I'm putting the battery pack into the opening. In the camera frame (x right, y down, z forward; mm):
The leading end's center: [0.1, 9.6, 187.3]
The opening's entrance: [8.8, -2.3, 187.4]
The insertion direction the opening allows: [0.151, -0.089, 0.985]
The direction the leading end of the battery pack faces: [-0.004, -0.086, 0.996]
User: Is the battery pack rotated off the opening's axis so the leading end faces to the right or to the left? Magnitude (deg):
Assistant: left, 9 degrees

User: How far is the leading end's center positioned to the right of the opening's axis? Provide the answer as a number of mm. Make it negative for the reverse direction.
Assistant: -8.4

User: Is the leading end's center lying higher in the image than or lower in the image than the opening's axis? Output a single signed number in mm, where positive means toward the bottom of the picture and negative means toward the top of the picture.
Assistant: 11.9

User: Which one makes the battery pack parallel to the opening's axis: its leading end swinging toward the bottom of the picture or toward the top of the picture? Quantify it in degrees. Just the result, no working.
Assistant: 0 degrees
